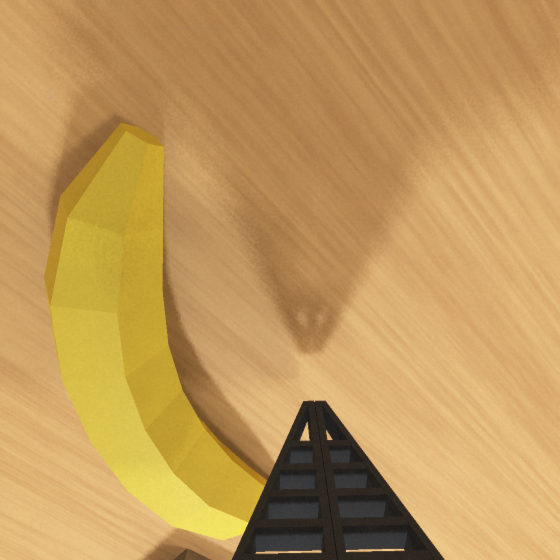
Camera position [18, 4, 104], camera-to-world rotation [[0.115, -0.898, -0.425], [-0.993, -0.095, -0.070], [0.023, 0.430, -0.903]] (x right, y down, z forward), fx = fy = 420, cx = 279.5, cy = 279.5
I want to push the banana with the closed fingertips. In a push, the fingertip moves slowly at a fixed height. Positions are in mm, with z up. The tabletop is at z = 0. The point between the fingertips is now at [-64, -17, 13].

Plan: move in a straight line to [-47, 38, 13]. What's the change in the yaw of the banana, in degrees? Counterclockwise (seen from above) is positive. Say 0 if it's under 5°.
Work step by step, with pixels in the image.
The push goes from [313, 409] to [111, 344].
In the image, it goes mostly left.
The center of mass is at [154, 394].
The push's line passes above the center of mass.
Pushing left, above the center of mass, turns it counterclockwise.
Answer: 15
